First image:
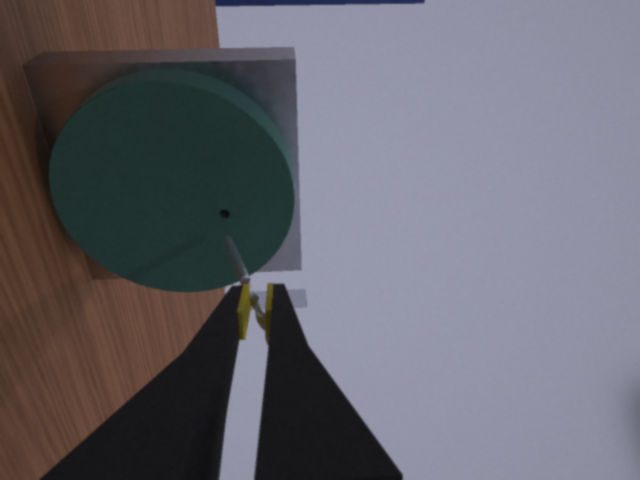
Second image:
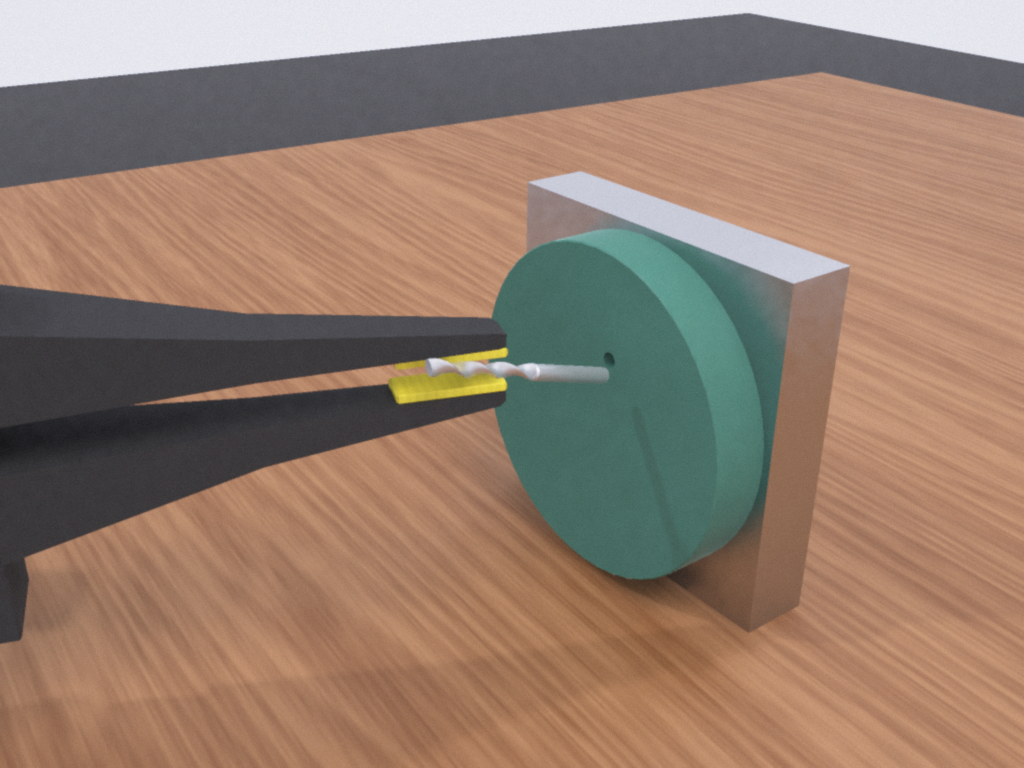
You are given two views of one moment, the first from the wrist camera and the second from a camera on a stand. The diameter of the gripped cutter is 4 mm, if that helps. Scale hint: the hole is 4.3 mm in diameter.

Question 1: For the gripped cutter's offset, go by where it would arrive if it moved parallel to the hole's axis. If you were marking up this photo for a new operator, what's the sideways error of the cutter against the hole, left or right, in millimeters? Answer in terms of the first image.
Right, 2.3 mm
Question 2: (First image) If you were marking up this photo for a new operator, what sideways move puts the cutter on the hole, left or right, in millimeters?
Left, 2.3 mm
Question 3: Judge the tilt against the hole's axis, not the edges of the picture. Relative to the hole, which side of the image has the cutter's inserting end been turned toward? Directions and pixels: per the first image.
Left
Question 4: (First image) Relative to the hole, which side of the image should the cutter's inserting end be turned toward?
Right
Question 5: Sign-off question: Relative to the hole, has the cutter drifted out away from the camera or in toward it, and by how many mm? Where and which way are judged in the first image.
Out away from the camera, 6.6 mm
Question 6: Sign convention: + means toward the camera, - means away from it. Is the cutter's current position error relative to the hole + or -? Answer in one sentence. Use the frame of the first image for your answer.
The error is -.
